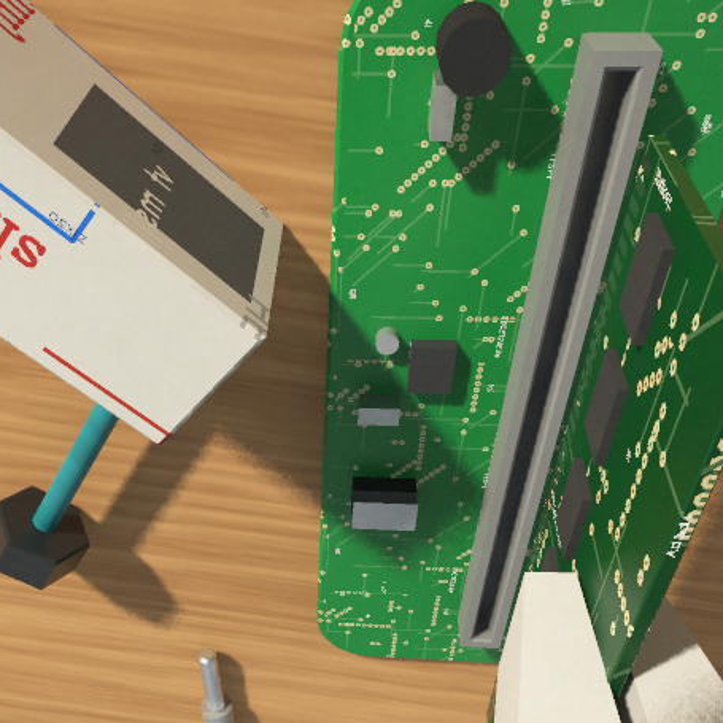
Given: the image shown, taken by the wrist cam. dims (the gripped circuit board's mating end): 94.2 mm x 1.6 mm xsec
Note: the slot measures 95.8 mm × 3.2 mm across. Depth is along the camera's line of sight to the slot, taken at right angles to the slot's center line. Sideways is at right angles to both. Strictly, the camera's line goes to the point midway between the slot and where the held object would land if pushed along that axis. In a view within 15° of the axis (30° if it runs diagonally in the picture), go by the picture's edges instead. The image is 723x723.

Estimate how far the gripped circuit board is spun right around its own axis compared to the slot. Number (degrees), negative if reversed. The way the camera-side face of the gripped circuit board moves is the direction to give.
0
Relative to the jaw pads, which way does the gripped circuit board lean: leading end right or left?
right
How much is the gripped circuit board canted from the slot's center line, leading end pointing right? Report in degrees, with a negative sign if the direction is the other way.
2
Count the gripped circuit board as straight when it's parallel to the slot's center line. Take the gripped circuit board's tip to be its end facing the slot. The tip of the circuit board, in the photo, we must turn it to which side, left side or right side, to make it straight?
left
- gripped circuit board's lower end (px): x=550, y=505
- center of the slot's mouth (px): x=533, y=431
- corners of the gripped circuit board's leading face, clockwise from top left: x=640, y=160, x=657, y=160, x=498, y=703, x=488, y=703
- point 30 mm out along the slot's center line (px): x=567, y=575
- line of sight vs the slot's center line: 38°
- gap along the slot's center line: 17 mm
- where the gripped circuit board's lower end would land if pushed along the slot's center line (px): x=533, y=431
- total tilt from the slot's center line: 2°
